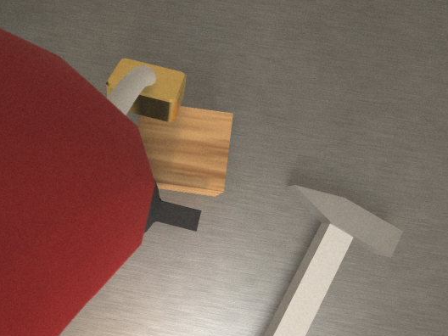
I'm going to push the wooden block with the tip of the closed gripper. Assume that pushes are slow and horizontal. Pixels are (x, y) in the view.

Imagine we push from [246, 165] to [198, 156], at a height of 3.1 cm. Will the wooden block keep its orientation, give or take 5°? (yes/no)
yes
